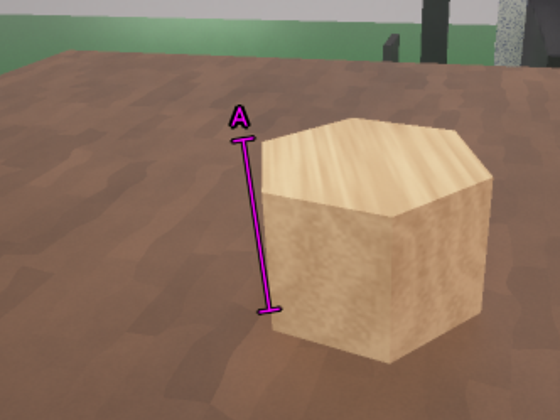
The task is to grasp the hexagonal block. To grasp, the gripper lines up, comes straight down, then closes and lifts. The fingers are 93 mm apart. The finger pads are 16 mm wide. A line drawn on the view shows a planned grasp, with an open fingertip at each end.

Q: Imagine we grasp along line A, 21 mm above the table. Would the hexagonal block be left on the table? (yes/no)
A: yes
